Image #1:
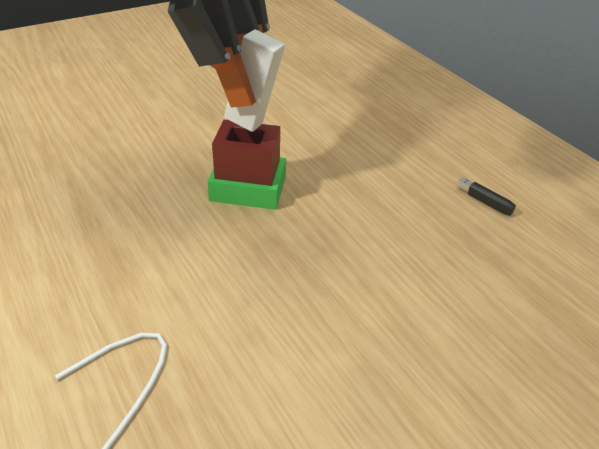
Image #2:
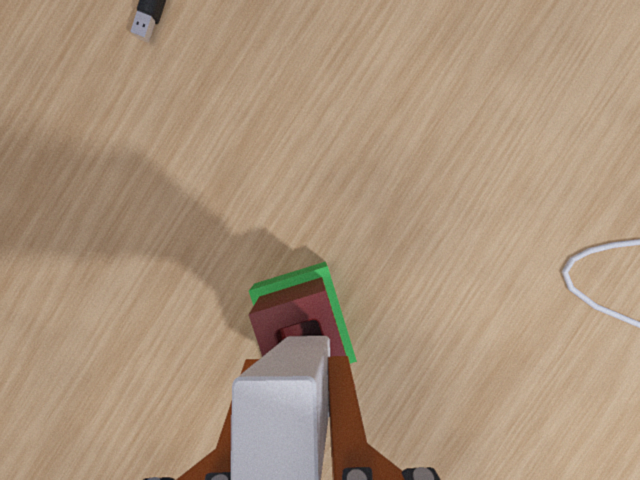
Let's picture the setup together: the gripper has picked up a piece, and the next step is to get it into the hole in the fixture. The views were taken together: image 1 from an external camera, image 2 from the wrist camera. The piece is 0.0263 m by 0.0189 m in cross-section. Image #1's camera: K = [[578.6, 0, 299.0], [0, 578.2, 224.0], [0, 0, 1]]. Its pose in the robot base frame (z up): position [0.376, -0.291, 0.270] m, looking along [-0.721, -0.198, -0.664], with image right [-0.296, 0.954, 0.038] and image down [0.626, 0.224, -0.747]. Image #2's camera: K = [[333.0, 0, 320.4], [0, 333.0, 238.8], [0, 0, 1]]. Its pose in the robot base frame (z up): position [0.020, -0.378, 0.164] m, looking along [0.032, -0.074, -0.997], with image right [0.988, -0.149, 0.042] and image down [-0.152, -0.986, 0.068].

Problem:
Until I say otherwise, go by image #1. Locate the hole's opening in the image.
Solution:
(245, 134)
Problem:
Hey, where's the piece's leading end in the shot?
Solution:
(243, 120)
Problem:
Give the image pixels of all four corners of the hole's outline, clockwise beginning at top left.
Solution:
(231, 126), (265, 130), (259, 143), (225, 139)
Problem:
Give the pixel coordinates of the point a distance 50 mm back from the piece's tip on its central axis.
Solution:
(258, 63)
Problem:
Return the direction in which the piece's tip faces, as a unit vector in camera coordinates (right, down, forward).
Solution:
[-0.28, 0.72, 0.63]
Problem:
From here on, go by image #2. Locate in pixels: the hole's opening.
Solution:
(304, 353)
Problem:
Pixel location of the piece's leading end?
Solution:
(307, 368)
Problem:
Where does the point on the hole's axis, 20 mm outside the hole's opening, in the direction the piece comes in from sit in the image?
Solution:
(304, 374)
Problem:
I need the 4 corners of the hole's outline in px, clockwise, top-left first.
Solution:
(274, 331), (317, 318), (334, 374), (292, 387)
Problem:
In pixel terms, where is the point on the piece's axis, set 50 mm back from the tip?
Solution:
(287, 411)
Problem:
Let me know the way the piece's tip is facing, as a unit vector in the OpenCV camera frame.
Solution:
[0.07, 0.15, 0.99]
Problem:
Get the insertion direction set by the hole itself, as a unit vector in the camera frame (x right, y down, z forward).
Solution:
[-0.04, -0.07, 1.00]
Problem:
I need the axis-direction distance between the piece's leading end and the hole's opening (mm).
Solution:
13.7 mm
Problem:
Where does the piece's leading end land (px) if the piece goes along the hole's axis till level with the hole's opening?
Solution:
(307, 354)
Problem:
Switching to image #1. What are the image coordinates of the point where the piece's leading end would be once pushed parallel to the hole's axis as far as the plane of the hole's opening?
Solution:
(243, 135)
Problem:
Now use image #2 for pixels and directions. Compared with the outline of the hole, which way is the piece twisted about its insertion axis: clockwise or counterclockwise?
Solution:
It's twisted clockwise.
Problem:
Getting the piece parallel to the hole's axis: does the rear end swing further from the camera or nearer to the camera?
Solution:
further
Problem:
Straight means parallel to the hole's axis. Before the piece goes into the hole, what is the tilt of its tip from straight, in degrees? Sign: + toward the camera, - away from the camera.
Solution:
-13°
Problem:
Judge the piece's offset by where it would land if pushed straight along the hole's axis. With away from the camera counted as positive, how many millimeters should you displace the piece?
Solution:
-0.7 mm
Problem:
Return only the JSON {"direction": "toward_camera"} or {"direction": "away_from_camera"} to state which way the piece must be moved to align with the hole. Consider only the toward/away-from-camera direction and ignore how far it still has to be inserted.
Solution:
{"direction": "toward_camera"}
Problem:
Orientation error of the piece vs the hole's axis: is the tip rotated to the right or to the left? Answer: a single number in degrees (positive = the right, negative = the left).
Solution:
+6
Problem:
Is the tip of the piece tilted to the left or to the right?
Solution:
The tip is tilted to the right.
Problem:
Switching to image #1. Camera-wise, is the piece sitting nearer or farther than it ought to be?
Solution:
nearer
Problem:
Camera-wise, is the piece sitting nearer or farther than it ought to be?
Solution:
nearer
